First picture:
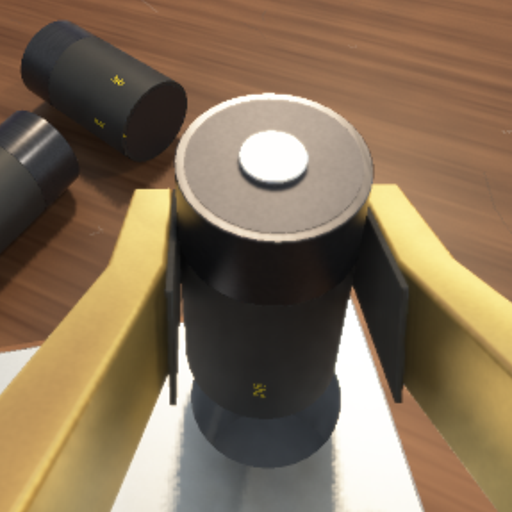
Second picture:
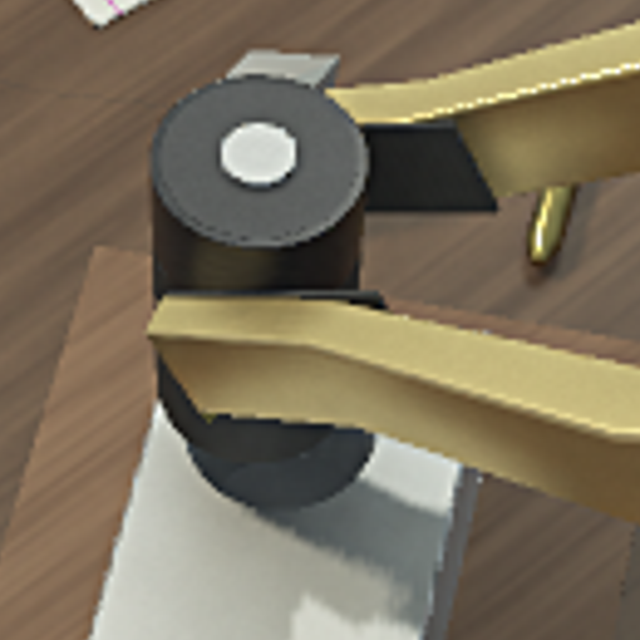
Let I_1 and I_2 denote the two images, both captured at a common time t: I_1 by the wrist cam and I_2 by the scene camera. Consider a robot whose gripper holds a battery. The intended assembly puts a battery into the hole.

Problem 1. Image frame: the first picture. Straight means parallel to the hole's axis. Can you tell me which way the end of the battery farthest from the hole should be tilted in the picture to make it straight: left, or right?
Left
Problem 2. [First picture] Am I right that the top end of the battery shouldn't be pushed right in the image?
Yes
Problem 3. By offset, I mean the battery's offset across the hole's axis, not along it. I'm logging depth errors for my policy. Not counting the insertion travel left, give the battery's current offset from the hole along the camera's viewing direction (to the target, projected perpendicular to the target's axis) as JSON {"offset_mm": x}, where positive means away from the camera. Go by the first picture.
{"offset_mm": 4.3}
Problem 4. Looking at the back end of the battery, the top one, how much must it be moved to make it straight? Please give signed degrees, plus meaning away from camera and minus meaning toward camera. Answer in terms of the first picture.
+2°
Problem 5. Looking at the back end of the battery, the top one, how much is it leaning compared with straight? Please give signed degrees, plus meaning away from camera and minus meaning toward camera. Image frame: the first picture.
-2°
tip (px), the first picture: x=260, y=346
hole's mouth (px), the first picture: x=265, y=393
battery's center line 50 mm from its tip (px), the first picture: x=270, y=202
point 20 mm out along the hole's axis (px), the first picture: x=262, y=345
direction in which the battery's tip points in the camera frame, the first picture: [0.04, 0.71, 0.70]
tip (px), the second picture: x=254, y=382
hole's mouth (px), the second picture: x=281, y=424
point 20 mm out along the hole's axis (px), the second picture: x=276, y=365
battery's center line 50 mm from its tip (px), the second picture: x=257, y=202
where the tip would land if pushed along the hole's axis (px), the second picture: x=257, y=418
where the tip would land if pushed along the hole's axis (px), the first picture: x=262, y=375
